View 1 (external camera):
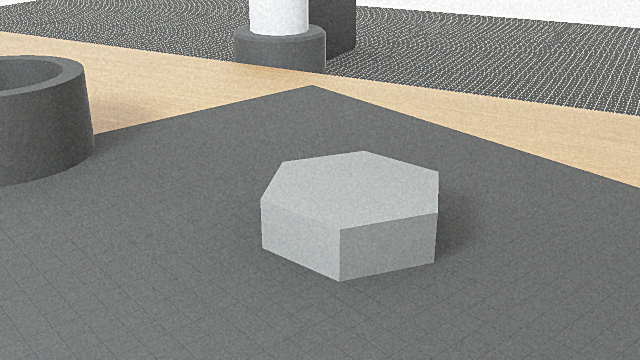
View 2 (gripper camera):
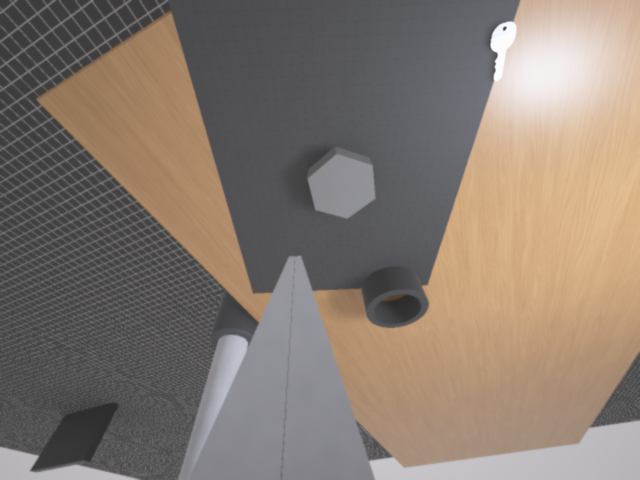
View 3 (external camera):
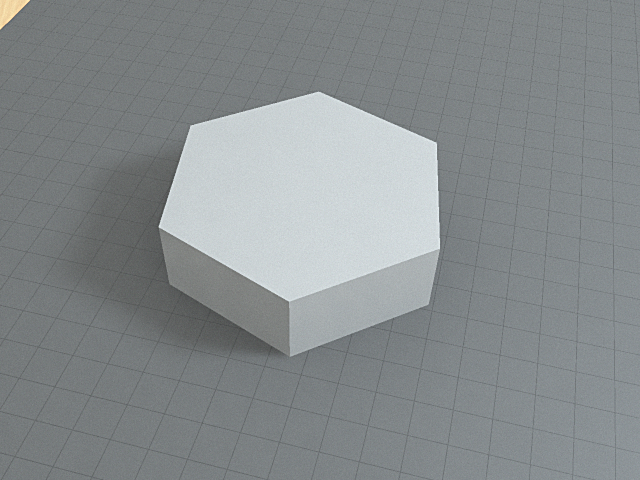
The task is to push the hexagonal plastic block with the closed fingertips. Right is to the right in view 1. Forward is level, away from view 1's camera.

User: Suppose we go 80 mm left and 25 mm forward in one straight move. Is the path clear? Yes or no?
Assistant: Yes
